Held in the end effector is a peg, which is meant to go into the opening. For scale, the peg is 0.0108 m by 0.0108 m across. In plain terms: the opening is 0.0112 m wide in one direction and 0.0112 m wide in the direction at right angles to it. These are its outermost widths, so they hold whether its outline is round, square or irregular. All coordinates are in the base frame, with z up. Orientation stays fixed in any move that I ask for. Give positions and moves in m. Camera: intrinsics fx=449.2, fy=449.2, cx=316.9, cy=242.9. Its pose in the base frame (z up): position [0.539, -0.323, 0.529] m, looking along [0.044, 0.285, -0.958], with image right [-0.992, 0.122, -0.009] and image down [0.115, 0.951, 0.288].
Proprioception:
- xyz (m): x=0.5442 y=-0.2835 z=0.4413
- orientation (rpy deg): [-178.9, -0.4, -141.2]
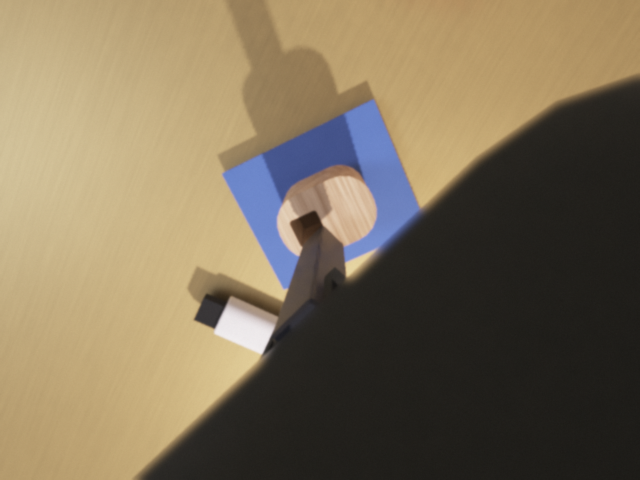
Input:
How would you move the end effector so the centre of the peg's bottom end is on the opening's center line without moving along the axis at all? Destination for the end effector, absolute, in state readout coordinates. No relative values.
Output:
x=0.5492 y=-0.2879 z=0.4413
